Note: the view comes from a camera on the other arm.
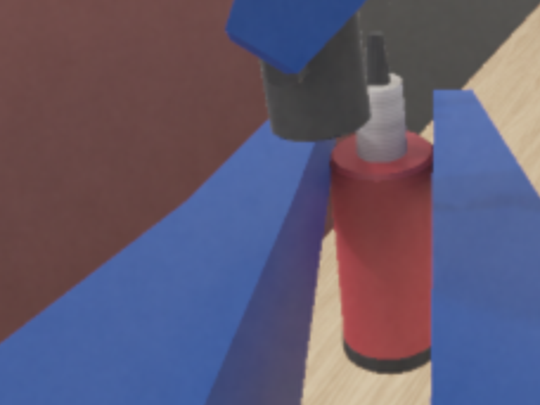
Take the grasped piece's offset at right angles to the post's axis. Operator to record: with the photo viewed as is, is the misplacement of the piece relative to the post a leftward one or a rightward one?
Leftward
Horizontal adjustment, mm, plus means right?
7 mm
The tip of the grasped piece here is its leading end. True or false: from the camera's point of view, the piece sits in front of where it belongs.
True
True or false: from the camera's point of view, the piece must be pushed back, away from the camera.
True
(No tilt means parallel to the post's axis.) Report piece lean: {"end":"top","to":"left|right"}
{"end":"top","to":"left"}
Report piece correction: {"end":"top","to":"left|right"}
{"end":"top","to":"right"}
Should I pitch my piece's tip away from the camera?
Yes.
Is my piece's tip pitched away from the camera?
No.
